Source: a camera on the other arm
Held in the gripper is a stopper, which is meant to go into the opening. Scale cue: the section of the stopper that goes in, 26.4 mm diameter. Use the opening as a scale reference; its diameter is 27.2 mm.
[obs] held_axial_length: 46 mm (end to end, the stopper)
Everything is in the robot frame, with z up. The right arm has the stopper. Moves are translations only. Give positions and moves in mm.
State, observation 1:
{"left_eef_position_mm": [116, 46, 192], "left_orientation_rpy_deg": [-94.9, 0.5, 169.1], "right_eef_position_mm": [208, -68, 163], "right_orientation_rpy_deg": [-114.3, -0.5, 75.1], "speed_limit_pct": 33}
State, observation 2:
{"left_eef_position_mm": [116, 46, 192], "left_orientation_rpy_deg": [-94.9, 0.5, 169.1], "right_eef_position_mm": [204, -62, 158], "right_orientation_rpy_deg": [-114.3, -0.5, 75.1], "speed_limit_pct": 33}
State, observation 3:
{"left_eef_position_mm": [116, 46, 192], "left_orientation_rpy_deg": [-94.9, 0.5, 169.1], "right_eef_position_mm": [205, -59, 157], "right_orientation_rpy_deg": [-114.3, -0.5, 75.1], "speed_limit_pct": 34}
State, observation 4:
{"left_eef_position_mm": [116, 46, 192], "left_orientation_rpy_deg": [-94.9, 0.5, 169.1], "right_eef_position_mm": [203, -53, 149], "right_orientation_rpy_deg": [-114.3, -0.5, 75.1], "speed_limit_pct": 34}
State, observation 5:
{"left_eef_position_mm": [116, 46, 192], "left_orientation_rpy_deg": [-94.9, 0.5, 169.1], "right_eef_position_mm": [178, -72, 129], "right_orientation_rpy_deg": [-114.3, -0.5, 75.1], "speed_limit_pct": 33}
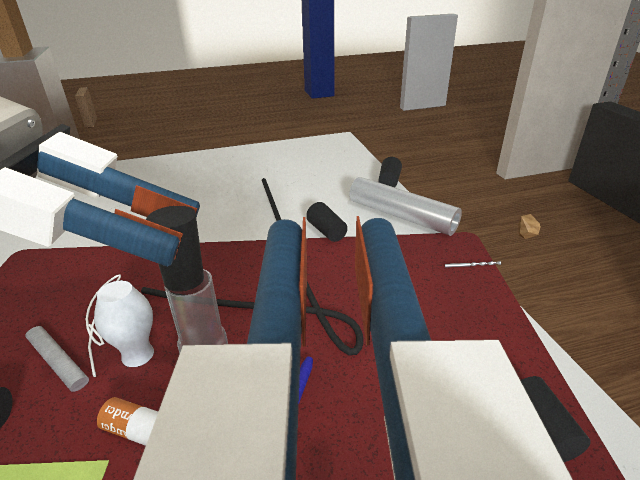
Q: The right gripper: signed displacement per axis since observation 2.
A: [-26, -10, -29]
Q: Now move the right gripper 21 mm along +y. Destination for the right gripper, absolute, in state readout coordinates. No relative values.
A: [178, -51, 129]
